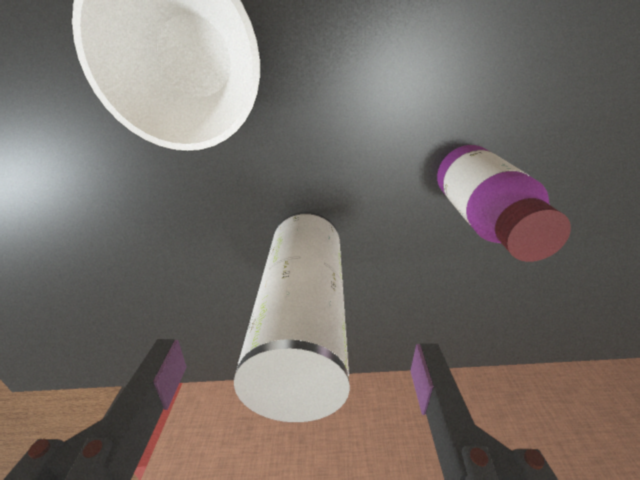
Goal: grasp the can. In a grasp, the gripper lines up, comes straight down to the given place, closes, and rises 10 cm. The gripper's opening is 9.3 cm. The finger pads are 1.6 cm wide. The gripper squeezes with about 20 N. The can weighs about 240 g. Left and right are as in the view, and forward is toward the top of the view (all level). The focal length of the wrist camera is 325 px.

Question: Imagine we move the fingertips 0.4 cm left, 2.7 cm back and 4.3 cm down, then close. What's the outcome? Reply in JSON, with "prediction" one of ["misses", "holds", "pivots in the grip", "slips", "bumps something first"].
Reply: {"prediction": "holds"}

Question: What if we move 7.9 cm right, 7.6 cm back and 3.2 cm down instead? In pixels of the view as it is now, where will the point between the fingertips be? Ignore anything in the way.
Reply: (436, 401)

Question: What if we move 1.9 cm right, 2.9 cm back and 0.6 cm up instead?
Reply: (343, 413)
